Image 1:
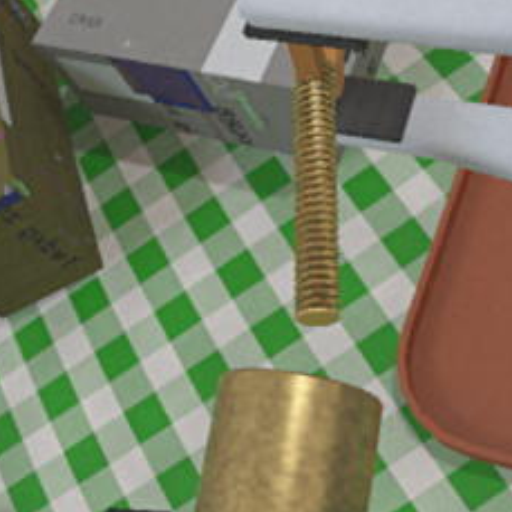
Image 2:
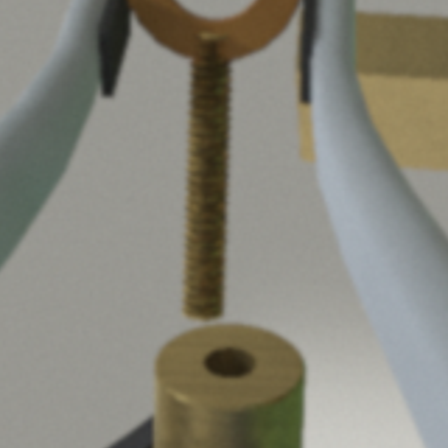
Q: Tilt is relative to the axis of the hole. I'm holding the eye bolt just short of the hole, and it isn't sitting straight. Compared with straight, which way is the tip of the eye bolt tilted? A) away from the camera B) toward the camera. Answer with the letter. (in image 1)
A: B
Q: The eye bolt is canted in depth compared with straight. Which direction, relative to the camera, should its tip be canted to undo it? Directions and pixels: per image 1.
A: Away from the camera
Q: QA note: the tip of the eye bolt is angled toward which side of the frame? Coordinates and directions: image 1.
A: Right
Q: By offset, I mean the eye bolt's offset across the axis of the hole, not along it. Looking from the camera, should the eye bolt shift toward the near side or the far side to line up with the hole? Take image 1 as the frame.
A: Far side
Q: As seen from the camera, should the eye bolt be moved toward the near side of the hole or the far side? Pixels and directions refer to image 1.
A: far
